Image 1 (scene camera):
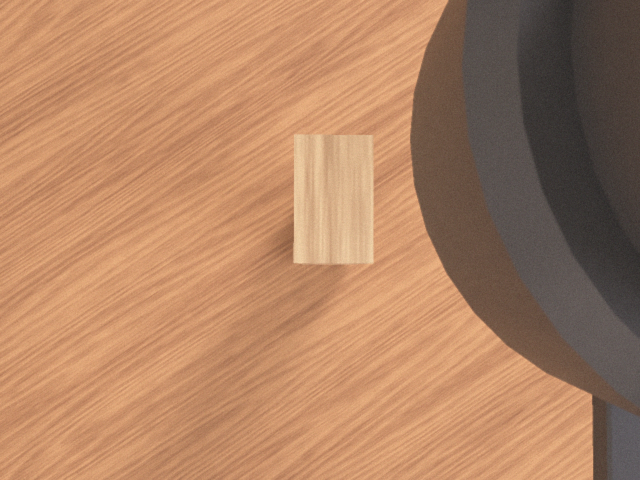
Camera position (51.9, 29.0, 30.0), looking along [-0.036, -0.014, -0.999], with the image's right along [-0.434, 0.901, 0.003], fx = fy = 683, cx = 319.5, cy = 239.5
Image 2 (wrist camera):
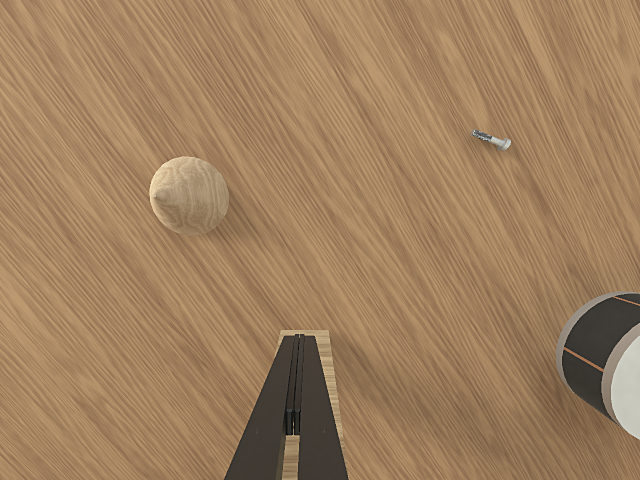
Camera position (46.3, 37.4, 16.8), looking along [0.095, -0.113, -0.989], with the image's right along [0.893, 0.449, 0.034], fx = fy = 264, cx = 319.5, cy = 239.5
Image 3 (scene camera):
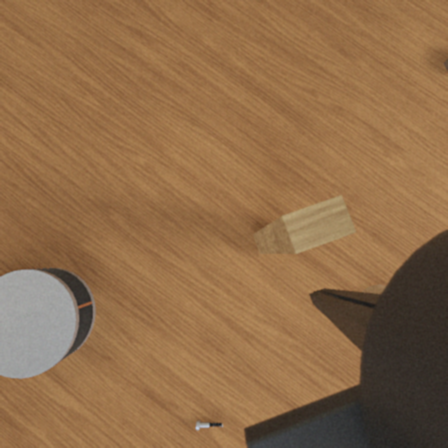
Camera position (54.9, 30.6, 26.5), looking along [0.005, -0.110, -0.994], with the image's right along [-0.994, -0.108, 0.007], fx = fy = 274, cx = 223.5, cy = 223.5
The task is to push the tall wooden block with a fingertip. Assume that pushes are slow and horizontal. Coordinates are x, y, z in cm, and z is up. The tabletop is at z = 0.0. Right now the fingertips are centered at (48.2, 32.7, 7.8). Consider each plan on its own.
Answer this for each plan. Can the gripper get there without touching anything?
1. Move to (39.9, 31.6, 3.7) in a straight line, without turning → Yes.
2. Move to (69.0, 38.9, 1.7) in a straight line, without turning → No.
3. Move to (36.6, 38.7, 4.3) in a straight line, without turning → Yes.
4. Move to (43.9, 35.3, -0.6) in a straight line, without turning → No.
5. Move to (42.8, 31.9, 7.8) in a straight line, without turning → Yes.
